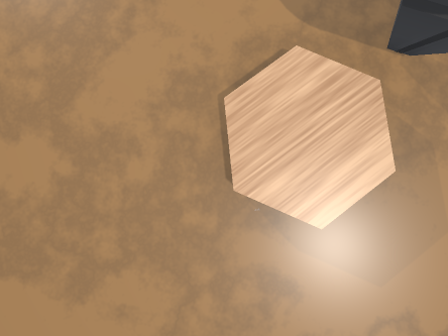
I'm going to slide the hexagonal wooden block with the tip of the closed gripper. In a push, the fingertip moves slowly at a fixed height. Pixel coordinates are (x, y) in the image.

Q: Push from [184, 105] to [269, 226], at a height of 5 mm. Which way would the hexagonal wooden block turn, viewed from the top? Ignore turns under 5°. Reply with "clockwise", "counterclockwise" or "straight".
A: counterclockwise

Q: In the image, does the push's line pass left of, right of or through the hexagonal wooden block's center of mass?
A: Left of it

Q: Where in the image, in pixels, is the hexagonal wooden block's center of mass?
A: [305, 136]
